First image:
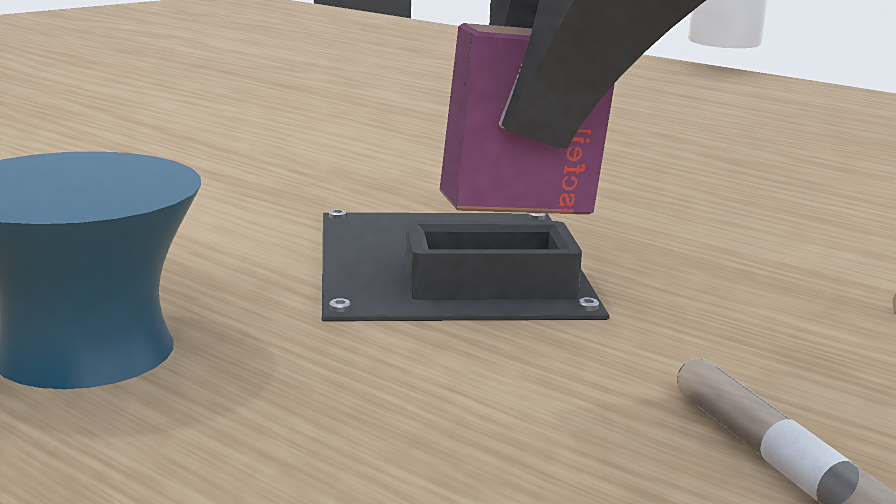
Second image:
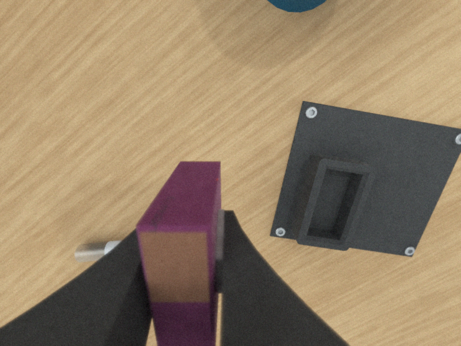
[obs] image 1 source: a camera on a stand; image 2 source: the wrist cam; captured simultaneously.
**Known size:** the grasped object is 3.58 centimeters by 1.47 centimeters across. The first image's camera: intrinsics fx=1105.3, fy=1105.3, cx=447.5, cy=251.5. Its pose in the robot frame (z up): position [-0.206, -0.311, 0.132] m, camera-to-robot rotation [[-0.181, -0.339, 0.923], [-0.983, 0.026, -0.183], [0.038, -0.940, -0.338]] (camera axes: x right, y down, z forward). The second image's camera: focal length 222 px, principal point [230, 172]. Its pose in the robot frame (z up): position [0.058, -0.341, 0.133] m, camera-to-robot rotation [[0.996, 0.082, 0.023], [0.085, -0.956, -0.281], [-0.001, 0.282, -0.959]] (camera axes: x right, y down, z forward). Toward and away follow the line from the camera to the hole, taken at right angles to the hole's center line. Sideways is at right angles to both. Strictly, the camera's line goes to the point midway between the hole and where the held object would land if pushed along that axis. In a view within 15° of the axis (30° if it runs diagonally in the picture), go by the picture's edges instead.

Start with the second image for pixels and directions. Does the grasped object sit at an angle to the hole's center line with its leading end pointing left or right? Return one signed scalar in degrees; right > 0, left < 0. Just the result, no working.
2

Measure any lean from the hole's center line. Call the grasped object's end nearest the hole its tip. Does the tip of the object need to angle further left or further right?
Further left

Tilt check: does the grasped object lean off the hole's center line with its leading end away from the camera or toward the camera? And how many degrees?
4° toward

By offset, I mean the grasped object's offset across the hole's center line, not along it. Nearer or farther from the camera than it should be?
nearer

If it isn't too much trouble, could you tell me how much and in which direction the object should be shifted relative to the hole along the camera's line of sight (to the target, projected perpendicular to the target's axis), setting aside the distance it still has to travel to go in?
48.3 mm away from the camera

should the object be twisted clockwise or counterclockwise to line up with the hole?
clockwise

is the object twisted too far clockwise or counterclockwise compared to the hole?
counterclockwise

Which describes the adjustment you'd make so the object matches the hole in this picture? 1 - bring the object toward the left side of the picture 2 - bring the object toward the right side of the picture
2

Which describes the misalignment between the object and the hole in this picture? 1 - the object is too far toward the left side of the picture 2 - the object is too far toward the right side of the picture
1

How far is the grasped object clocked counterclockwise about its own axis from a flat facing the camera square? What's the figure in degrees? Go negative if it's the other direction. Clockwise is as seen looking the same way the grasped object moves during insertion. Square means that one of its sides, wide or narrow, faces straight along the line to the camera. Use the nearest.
15
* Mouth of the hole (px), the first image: [491, 236]
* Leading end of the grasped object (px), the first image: [515, 204]
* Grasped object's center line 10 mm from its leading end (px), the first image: [521, 165]
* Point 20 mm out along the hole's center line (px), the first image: [495, 176]
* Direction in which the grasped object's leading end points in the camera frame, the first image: [-0.11, 0.94, 0.32]
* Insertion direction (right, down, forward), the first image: [-0.04, 0.94, 0.34]
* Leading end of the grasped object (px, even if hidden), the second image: [202, 203]
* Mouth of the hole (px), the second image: [335, 207]
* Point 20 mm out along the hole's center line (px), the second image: [354, 225]
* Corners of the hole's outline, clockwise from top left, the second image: [328, 169], [365, 175], [341, 242], [307, 237]
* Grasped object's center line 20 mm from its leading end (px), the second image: [195, 233]
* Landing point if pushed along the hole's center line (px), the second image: [210, 177]
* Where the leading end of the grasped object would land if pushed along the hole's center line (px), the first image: [508, 327]

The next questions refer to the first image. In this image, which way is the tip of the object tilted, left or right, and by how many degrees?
Left, 4 degrees
